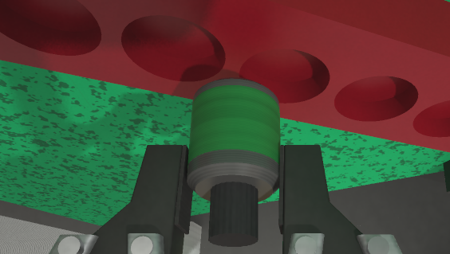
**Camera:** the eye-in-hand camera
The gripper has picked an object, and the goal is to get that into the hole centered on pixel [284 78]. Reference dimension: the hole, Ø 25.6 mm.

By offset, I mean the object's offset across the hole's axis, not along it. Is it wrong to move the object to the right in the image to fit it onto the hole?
No
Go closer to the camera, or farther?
Farther.
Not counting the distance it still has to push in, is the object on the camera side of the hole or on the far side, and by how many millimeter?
On the camera side, 4.5 mm.
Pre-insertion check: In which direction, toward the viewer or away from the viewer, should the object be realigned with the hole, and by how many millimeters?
Away from the viewer, 4.5 mm
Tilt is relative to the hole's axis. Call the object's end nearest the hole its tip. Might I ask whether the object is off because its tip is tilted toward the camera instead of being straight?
No
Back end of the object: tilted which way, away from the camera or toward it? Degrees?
Toward the camera, 3°
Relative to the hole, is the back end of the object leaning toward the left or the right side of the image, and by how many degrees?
Toward the right side, 2 degrees
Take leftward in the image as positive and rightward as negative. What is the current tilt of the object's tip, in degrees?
2°
